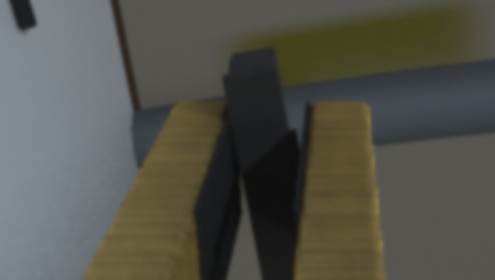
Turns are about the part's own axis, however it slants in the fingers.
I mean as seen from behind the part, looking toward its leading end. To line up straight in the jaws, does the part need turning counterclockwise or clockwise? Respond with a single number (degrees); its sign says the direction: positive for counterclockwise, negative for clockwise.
-8
